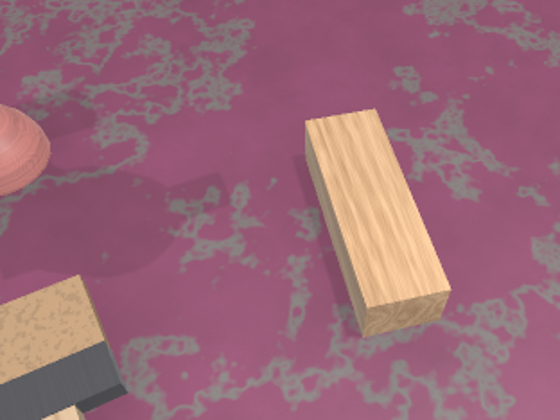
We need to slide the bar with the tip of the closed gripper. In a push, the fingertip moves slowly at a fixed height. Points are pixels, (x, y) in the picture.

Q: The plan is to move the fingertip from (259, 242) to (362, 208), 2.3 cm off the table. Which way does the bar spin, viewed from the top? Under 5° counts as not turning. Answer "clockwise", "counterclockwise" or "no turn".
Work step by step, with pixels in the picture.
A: In the picture, it goes mostly right.
The center of mass is at (369, 216). Projected to the push's height, it's at (370, 208).
The push's line passes through the center of mass.
Pushing right, through the center of mass, slides it with almost no turn.
Answer: no turn
